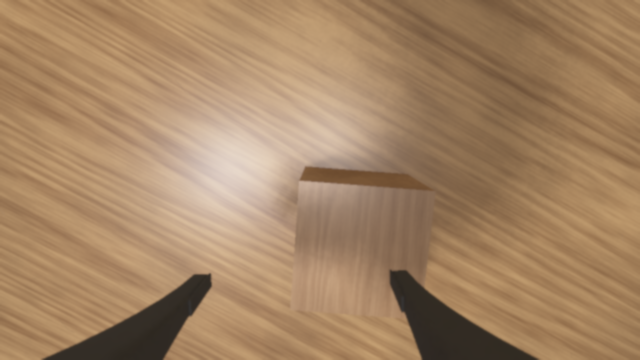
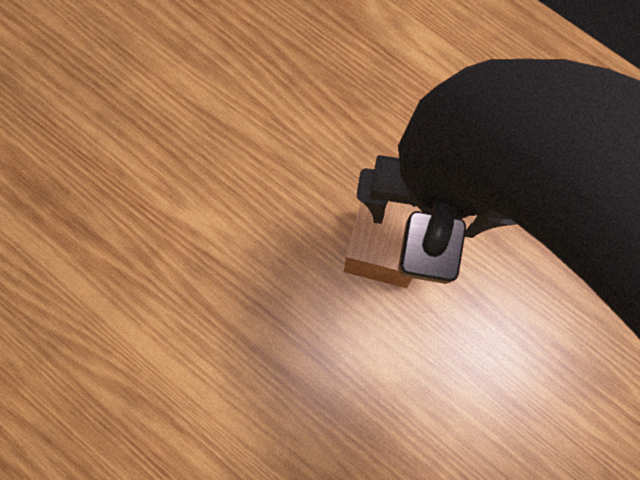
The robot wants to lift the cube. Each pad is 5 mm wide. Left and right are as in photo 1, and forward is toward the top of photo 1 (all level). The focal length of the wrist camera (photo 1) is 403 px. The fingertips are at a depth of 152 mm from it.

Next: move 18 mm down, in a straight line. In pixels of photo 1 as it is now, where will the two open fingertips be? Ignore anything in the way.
[223, 263] and [382, 260]

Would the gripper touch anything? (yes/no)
no

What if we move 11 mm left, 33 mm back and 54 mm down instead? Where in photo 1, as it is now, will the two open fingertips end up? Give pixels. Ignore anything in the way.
[221, 300] and [350, 298]

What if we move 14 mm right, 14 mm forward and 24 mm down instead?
[257, 227] and [412, 224]
